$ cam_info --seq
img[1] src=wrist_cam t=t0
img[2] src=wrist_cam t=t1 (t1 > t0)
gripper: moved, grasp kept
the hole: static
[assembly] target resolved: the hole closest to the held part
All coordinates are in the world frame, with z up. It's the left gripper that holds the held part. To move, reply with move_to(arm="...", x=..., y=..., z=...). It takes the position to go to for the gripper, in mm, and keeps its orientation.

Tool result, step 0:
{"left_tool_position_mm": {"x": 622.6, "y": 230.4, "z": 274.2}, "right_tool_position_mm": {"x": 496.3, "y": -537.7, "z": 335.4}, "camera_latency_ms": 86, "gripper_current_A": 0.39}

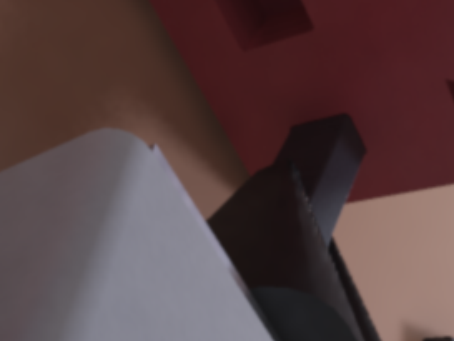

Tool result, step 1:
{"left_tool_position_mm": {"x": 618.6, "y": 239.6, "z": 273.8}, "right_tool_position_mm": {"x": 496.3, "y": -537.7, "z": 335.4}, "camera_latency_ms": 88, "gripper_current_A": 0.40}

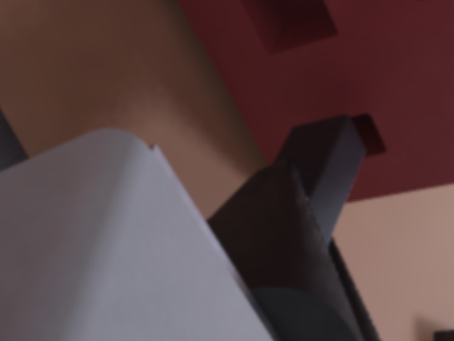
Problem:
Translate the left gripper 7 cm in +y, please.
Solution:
move_to(arm="left", x=618.6, y=309.6, z=273.8)
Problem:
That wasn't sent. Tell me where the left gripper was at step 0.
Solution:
{"x": 622.6, "y": 230.4, "z": 274.2}
